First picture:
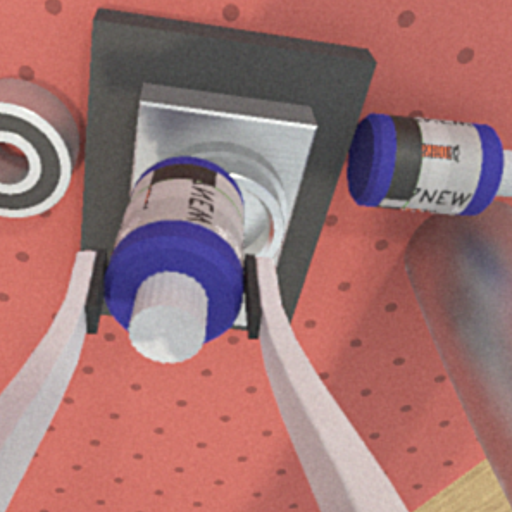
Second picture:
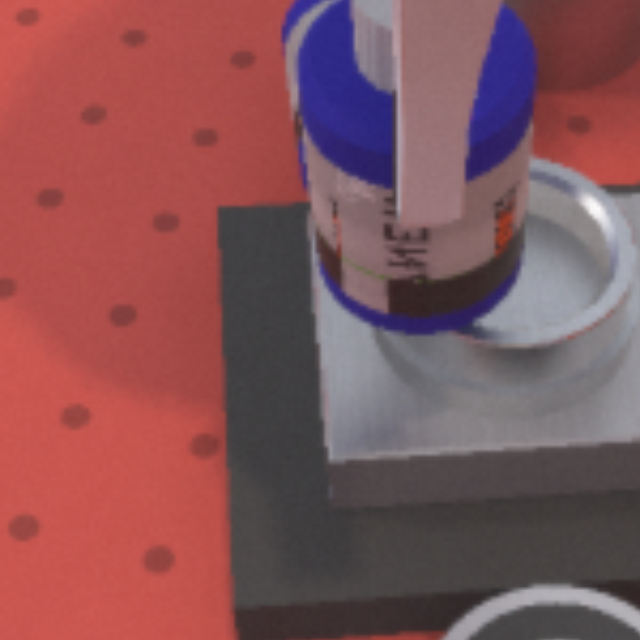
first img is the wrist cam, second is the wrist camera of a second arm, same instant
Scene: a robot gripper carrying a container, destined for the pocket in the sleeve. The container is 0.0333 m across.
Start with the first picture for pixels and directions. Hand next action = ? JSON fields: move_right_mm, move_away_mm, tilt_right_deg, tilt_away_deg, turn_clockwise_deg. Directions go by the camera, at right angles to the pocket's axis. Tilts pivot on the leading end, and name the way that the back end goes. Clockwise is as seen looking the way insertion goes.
{"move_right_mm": 8.9, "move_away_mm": 18.9, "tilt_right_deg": 4, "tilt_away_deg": 3, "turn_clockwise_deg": 0}
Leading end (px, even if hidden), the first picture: (187, 204)
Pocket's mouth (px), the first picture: (216, 232)
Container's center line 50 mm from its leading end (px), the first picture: (170, 312)
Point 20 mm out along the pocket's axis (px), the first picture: (218, 271)
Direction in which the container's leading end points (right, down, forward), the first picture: [0.07, -0.54, 0.84]
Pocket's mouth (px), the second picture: (509, 245)
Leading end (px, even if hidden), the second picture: (420, 256)
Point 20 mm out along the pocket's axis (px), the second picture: (518, 161)
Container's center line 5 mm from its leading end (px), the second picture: (420, 237)
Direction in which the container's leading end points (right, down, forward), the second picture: [0.02, 0.48, 0.87]
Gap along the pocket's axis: 11.8 mm
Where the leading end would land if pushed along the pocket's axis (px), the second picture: (418, 304)
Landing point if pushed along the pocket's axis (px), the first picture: (188, 183)
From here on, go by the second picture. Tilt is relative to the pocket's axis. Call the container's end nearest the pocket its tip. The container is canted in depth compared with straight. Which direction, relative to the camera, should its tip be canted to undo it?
Toward the camera
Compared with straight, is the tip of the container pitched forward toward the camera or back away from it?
The tip is pitched back away from the camera.
